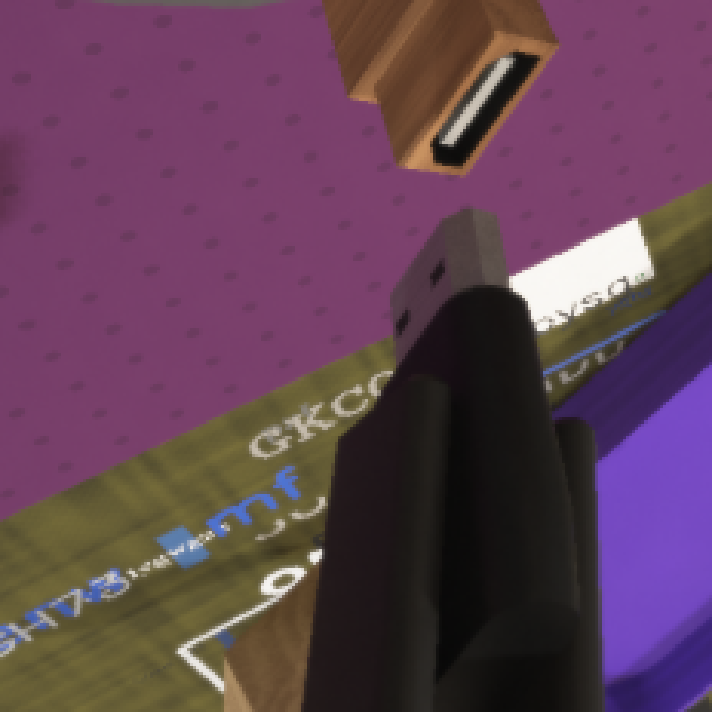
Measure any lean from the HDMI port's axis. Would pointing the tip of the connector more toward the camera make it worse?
No
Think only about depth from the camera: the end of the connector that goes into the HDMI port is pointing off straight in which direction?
Away from the camera
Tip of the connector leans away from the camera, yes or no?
Yes
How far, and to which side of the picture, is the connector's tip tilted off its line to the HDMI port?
7° to the right
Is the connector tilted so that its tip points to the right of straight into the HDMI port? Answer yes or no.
yes
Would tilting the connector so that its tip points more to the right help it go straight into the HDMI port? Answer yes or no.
no
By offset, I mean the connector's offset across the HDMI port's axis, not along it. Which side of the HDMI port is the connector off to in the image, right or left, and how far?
Left, 8.0 mm
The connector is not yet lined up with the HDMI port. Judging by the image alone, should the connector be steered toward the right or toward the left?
Toward the right
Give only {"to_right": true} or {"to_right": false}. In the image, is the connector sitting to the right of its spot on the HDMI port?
{"to_right": false}
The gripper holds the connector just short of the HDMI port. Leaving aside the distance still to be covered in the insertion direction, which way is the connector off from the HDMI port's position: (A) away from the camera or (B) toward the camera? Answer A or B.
A
